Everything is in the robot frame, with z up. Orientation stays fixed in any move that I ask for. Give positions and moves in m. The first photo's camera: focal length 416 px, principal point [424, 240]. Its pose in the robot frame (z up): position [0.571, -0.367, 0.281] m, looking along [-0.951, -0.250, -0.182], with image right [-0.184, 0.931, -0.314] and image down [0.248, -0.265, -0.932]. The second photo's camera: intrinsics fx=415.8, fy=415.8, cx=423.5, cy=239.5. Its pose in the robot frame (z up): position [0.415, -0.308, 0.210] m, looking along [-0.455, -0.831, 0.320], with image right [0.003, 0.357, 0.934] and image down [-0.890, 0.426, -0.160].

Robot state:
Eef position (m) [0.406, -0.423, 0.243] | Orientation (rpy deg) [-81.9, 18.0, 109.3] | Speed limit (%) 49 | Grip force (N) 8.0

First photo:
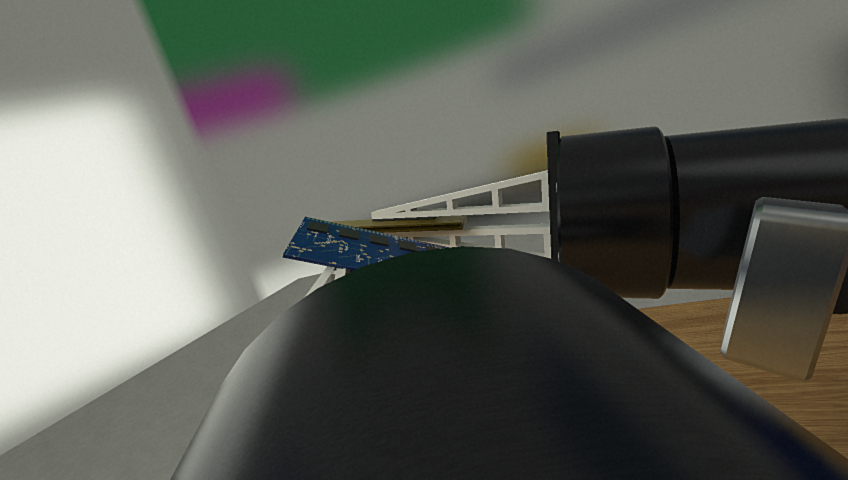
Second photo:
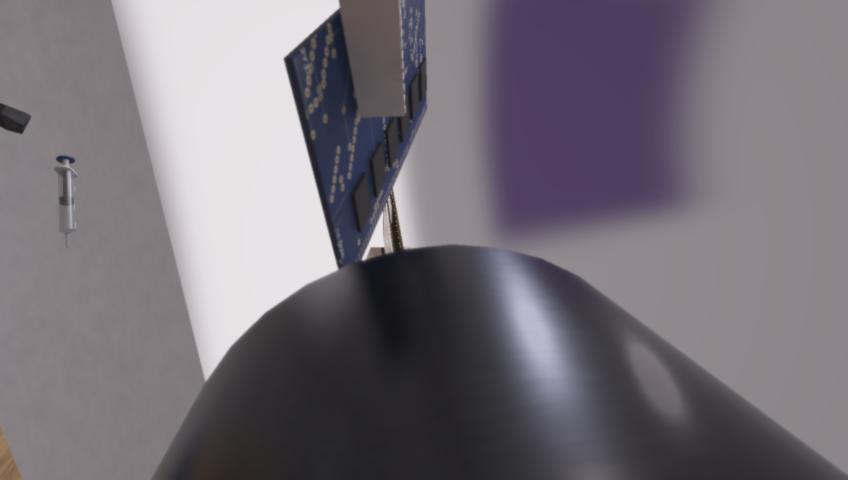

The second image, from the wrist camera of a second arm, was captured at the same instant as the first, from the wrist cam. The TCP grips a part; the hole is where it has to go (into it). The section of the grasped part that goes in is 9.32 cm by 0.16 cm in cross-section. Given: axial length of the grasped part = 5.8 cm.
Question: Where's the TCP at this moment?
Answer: [0.406, -0.423, 0.243]

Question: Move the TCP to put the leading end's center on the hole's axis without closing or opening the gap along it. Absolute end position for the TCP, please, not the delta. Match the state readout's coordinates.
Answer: [0.406, -0.440, 0.248]

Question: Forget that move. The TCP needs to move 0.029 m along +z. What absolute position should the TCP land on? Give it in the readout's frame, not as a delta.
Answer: [0.406, -0.423, 0.272]
